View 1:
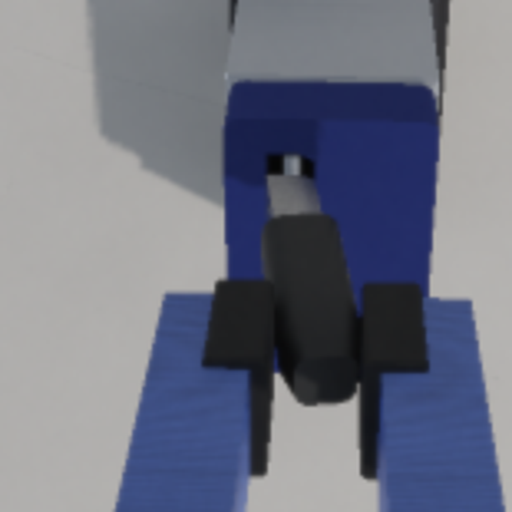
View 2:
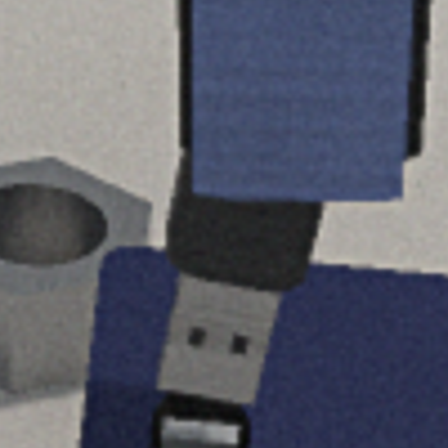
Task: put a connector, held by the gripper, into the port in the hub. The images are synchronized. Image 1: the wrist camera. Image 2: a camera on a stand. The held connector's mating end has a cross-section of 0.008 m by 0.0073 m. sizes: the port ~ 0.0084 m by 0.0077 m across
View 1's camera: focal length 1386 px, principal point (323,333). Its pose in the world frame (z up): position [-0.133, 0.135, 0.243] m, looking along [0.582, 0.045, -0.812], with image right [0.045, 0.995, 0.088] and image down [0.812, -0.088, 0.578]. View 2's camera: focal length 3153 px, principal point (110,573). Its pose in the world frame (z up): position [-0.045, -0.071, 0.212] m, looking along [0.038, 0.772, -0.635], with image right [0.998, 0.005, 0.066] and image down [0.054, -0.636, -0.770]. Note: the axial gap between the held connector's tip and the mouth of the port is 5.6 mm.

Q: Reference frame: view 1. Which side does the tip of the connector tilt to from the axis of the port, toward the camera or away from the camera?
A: toward
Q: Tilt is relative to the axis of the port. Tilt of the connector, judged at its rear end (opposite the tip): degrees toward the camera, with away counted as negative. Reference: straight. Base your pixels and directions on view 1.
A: -6°
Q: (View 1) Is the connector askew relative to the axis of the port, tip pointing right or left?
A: left
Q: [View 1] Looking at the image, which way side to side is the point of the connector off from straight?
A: Left
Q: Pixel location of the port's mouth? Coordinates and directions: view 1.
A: (291,177)
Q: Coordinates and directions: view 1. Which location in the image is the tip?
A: (290,195)
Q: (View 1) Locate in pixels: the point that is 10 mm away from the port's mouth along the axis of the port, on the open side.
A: (288,210)
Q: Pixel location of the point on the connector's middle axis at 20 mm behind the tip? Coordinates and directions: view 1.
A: (306,278)
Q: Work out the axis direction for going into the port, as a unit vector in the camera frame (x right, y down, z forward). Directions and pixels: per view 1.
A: [0.01, -0.58, 0.82]
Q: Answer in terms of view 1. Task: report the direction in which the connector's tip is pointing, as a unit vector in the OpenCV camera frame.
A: [-0.13, -0.66, 0.74]
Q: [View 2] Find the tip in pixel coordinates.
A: (205,374)
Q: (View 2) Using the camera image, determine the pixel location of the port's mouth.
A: (201,424)
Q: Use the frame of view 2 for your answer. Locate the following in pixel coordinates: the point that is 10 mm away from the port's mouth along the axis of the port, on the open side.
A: (210,334)
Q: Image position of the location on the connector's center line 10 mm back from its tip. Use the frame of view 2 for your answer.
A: (230,273)
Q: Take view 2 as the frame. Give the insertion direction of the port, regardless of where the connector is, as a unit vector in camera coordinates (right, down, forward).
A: [-0.06, 0.70, 0.71]
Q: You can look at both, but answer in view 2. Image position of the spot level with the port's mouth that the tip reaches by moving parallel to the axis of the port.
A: (200,423)
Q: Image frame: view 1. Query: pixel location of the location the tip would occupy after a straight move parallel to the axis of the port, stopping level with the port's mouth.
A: (291,177)
